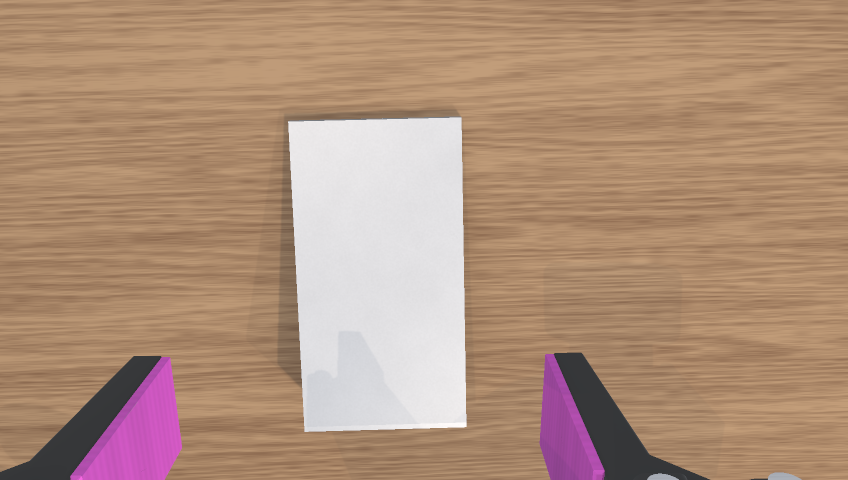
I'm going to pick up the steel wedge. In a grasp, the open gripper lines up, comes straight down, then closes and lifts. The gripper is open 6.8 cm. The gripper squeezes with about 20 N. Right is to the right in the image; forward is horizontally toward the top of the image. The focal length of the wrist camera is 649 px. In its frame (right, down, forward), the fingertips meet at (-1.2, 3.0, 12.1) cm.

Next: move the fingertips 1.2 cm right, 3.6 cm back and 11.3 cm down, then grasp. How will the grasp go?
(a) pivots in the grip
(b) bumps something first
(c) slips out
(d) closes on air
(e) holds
b
